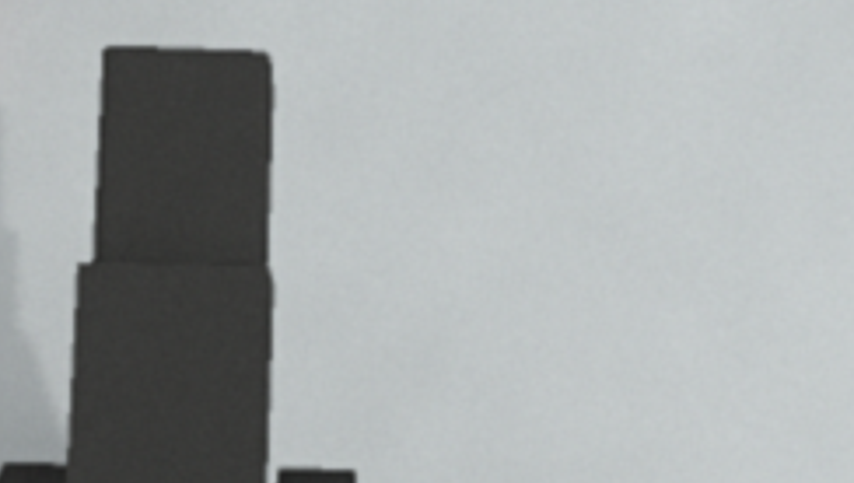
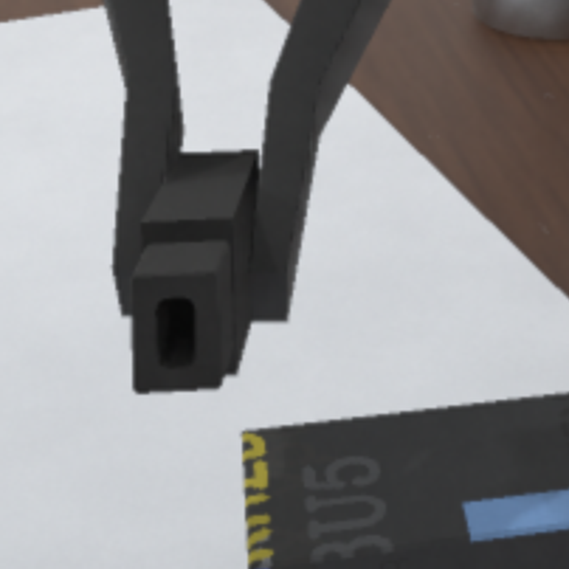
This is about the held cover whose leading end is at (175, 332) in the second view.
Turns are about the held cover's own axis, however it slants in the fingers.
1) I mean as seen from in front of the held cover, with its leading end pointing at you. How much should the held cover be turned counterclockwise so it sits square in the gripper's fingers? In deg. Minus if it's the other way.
-5
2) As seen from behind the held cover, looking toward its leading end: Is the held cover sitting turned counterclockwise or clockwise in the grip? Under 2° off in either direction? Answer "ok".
Clockwise
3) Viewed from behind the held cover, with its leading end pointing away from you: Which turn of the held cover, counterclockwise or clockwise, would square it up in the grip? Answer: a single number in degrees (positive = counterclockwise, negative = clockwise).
+5
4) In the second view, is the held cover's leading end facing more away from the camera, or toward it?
Toward
